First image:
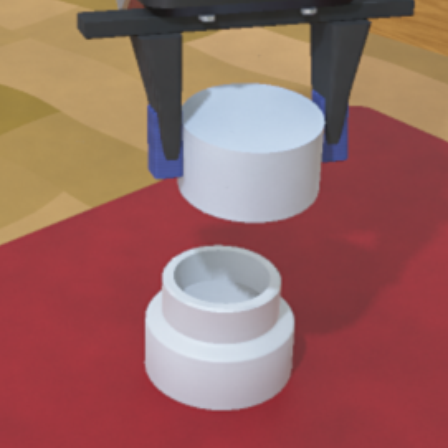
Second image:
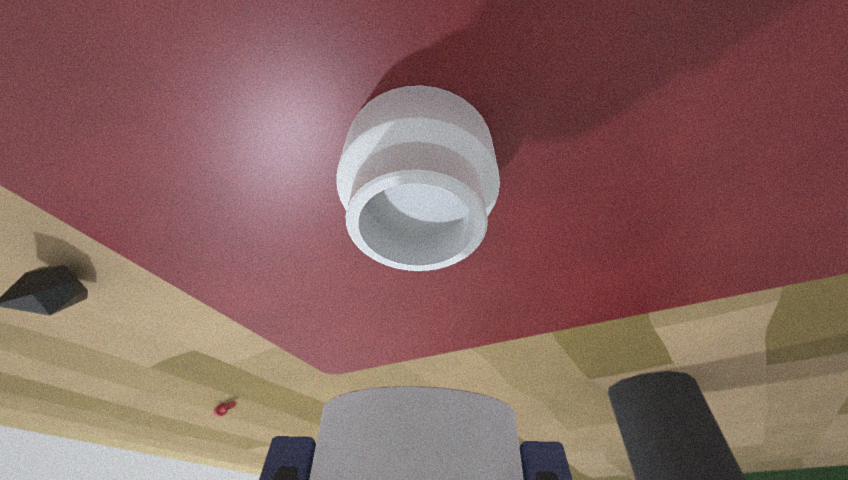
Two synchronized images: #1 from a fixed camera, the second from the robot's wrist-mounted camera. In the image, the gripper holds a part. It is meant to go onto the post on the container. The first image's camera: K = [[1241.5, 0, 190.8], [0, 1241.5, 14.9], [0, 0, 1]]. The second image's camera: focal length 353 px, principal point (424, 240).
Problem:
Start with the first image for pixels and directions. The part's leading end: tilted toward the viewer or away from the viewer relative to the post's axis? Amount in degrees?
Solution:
3.1 degrees away

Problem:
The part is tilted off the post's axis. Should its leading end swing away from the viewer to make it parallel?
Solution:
no

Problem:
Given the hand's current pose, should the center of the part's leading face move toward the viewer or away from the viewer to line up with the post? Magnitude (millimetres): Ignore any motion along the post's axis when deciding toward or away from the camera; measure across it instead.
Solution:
17.1 mm away

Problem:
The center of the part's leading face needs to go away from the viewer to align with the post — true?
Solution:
yes

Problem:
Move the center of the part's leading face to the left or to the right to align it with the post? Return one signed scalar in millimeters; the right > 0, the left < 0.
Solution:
-7.6

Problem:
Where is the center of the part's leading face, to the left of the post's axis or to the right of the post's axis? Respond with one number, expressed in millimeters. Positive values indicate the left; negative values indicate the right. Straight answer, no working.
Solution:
-7.6

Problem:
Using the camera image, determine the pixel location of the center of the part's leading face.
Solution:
(248, 183)

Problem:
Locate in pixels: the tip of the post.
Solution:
(221, 275)

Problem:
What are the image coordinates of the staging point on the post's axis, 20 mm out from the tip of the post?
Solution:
(224, 228)

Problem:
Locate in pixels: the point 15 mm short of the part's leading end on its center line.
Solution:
(250, 145)

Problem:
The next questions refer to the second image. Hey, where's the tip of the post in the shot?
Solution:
(416, 229)

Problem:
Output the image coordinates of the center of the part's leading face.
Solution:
(419, 415)

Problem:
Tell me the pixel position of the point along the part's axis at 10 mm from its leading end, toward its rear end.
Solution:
(417, 461)

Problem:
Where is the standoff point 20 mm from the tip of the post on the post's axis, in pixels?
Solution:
(414, 282)

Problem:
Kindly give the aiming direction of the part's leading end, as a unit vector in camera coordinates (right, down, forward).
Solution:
[0.02, -0.77, 0.64]

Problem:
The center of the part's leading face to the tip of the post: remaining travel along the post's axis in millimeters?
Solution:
47.9 mm

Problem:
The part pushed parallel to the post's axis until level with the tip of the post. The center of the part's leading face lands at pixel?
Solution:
(422, 267)

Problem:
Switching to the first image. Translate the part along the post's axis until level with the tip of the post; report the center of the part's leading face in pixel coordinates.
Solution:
(241, 303)
